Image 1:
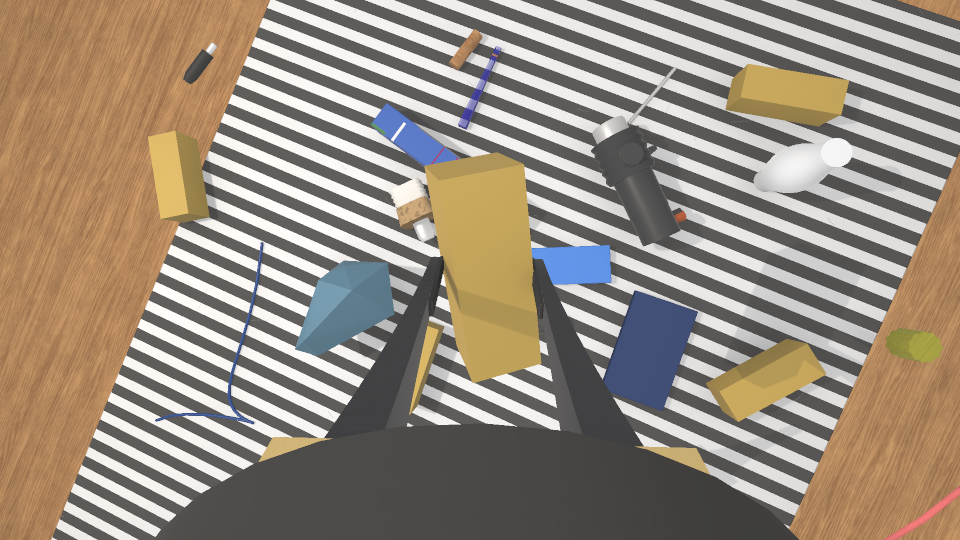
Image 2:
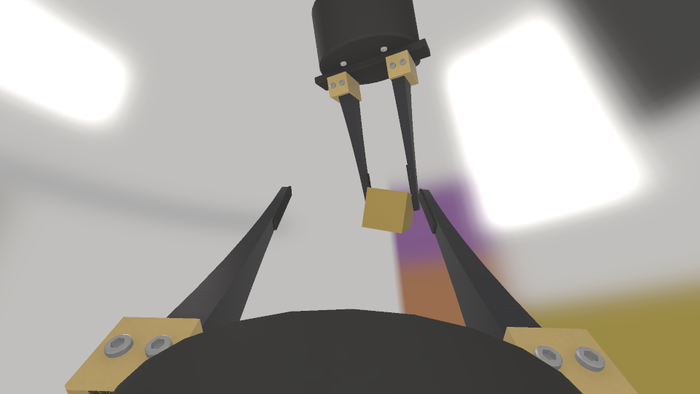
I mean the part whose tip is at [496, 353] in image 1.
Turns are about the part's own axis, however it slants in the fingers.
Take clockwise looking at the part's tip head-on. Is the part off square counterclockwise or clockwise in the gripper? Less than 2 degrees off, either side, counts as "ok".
clockwise
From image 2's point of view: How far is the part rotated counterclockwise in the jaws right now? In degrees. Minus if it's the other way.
-17
